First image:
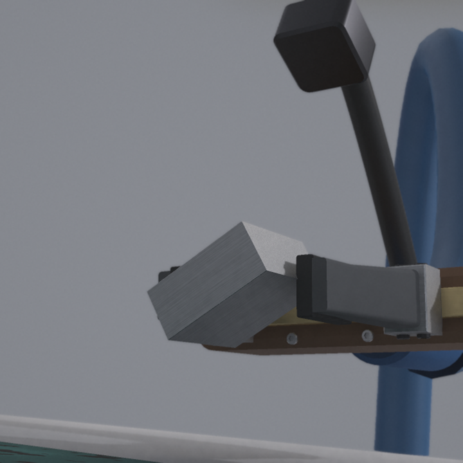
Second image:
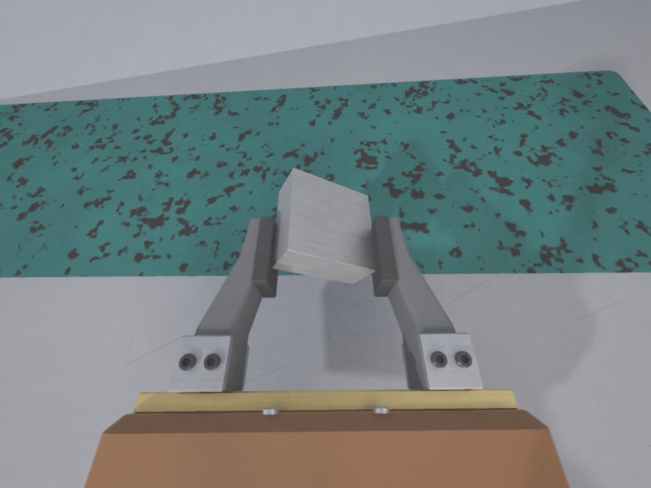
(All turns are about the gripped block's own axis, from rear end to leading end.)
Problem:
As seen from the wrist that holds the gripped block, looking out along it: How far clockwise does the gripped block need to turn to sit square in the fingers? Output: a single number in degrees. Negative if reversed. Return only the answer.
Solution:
-28.8
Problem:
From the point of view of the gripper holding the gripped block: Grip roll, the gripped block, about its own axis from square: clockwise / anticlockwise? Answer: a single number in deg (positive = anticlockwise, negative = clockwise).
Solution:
-28.8
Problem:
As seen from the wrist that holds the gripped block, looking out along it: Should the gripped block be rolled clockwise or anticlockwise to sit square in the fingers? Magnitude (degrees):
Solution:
28.8° anticlockwise
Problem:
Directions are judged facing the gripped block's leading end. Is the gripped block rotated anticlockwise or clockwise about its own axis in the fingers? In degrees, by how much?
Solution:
28.8° anticlockwise
